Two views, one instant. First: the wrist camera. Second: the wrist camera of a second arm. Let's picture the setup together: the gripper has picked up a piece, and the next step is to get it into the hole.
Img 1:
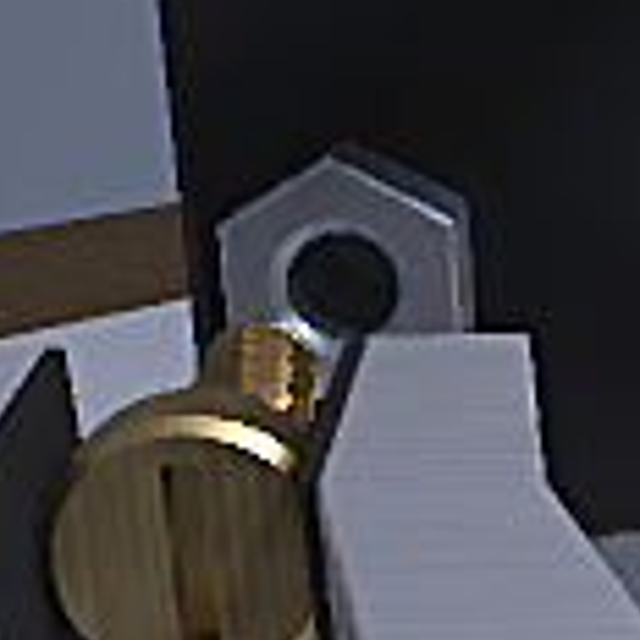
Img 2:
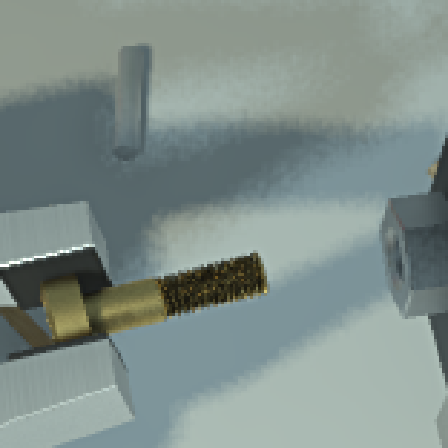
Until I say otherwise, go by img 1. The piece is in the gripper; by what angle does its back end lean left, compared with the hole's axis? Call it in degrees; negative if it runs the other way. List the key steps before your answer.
Tip at (261, 375)
30 mm back along its center line: (208, 515)
If it were straight, that would be at (149, 514)
The difference has a component of 57.9 px right
At about 18.75 px/mm, that's 57.9 / 18.75 = 3.1 mm
Its back end leans asin(3.1 / 30) = 6° that way, so its tip points left
Answer: -6
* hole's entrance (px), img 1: (340, 289)
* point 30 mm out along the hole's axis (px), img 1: (262, 388)
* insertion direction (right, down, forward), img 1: [-0.07, -0.29, 0.95]
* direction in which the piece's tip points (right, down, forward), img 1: [-0.17, -0.30, 0.94]
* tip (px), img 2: (262, 272)
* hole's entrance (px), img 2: (394, 259)
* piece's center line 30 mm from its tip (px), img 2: (92, 315)
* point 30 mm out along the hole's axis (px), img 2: (222, 284)
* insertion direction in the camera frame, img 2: [0.99, -0.15, 0.08]
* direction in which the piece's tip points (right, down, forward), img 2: [0.96, -0.25, 0.11]
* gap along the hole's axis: 22.8 mm
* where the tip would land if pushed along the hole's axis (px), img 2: (391, 253)
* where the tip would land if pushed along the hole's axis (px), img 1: (320, 301)
